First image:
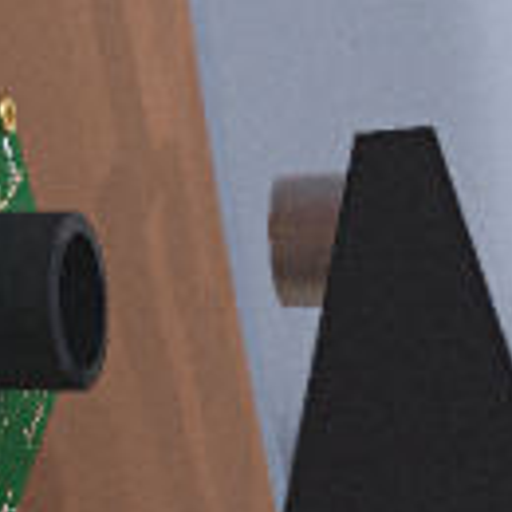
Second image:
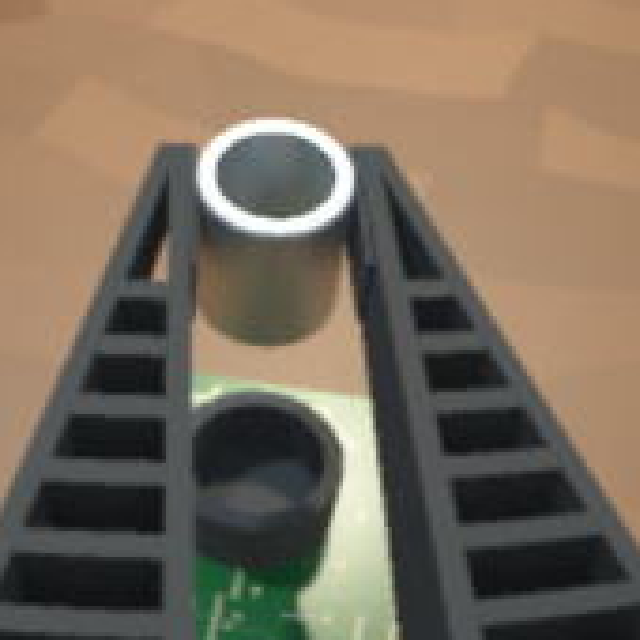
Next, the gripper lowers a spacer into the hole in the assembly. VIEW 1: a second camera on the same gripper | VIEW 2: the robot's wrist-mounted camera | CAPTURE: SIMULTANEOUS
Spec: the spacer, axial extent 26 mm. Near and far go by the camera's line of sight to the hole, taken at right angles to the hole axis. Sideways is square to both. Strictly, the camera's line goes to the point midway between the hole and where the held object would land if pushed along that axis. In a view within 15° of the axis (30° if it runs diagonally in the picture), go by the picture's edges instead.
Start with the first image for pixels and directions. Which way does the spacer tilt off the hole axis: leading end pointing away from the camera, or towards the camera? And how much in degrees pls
3° away

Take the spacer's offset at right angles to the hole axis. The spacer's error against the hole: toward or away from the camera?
Away

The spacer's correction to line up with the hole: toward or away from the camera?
Toward
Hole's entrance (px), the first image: (83, 301)
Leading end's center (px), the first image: (282, 241)
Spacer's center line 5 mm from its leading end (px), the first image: (314, 239)
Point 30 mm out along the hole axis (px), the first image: (279, 295)
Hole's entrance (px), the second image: (257, 457)
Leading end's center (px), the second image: (265, 290)
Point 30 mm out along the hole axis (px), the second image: (271, 348)
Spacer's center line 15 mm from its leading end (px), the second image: (271, 227)
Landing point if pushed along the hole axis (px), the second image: (252, 402)
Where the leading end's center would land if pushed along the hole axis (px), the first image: (94, 248)
